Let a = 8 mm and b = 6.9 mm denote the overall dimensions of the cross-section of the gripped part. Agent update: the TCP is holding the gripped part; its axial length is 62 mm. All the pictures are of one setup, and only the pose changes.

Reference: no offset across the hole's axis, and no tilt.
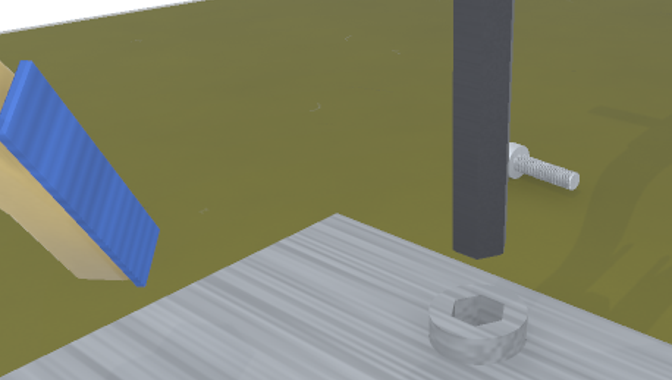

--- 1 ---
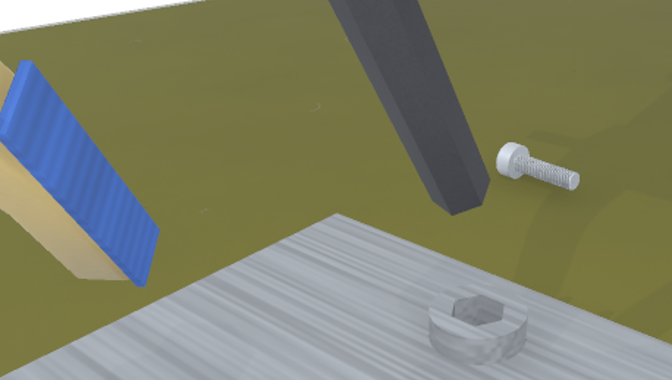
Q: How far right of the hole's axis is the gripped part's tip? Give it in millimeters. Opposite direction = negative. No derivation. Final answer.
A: -2

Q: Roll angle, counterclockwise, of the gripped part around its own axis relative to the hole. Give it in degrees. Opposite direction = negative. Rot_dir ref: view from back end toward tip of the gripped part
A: -14

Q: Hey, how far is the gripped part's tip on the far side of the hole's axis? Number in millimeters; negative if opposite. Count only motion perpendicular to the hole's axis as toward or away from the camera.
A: -3

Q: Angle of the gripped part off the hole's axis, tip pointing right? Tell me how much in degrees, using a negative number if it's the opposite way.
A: 16
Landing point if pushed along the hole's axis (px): (461, 322)

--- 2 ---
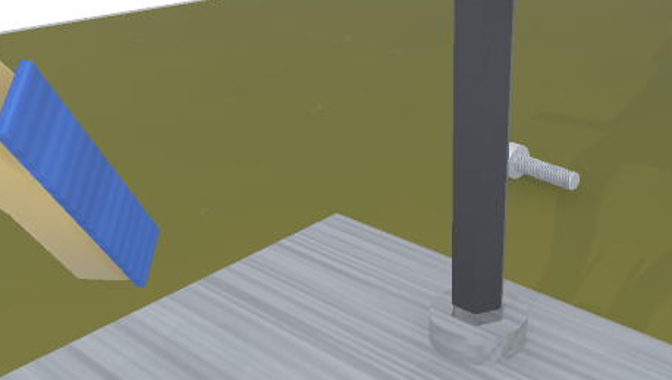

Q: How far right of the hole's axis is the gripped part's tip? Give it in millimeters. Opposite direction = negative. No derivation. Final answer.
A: 0

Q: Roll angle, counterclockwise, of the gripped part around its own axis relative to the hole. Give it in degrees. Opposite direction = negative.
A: 0

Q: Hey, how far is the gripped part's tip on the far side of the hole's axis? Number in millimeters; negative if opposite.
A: 0

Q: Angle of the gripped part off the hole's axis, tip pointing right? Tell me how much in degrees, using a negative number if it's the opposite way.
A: 0
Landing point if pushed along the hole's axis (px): (477, 309)

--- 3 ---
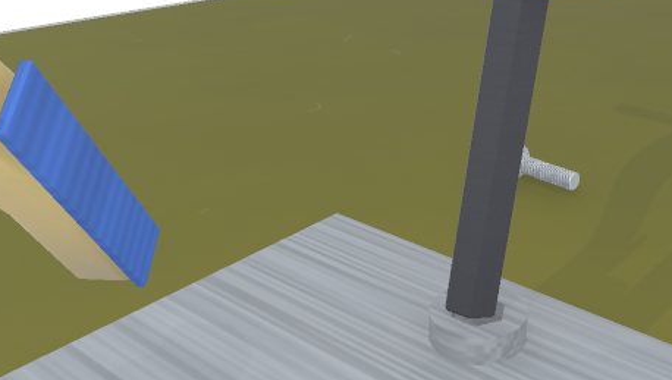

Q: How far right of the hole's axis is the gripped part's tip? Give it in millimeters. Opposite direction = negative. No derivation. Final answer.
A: -1

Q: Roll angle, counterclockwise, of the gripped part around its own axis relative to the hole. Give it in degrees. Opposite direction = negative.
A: 6

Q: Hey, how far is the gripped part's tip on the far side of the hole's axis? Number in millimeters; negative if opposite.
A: -1

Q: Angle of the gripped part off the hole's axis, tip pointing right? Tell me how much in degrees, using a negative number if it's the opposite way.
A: -8
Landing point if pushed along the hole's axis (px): (469, 315)
